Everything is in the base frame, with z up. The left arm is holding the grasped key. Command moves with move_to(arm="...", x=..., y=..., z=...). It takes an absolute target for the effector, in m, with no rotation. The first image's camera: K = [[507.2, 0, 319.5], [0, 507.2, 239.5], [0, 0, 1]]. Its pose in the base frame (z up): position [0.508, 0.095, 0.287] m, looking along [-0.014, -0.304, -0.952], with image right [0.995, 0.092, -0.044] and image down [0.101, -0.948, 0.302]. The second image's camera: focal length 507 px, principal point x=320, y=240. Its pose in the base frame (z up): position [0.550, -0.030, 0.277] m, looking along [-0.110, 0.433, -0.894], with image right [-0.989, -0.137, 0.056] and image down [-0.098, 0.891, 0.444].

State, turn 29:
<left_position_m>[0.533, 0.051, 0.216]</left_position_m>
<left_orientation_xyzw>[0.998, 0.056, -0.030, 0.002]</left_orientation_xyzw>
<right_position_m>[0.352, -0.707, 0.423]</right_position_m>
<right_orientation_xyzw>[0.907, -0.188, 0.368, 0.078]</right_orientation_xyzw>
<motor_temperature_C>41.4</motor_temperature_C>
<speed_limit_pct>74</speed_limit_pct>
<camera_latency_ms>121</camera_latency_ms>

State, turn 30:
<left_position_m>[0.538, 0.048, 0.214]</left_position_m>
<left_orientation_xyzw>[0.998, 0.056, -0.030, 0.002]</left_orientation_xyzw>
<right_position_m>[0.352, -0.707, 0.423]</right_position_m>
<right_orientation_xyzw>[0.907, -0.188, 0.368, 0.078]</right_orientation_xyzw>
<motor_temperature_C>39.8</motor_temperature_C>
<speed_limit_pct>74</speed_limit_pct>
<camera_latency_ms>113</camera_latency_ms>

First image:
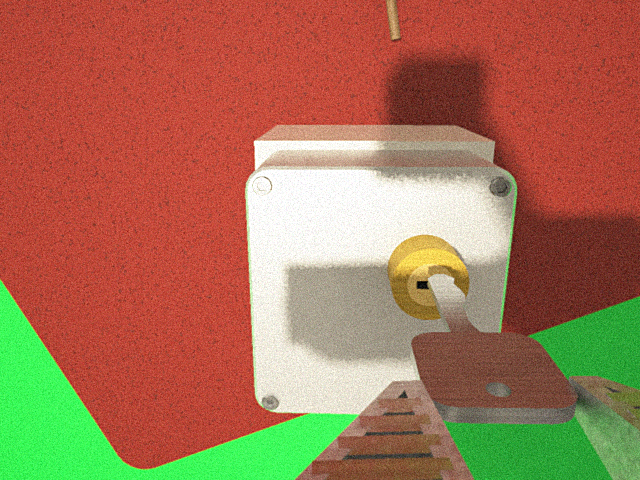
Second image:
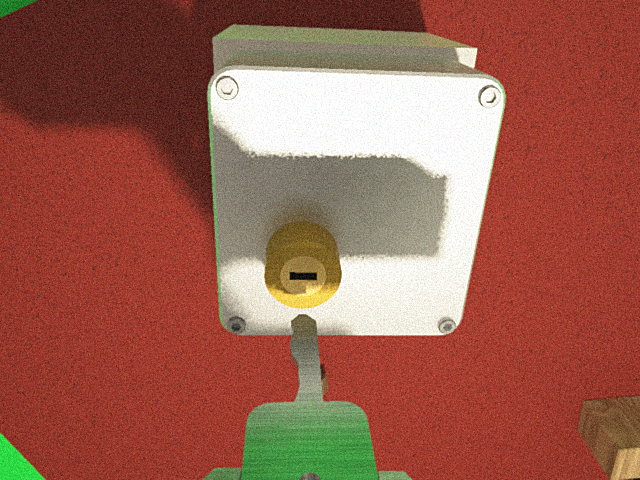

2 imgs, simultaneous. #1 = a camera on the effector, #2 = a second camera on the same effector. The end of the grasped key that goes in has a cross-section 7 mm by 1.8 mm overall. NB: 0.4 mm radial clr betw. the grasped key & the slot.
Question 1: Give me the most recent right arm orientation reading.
[0.907, -0.188, 0.368, 0.078]
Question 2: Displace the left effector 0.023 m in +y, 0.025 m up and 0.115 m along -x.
move_to(arm="left", x=0.423, y=0.071, z=0.239)
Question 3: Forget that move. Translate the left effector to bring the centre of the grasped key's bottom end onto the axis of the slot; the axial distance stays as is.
move_to(arm="left", x=0.538, y=0.041, z=0.214)
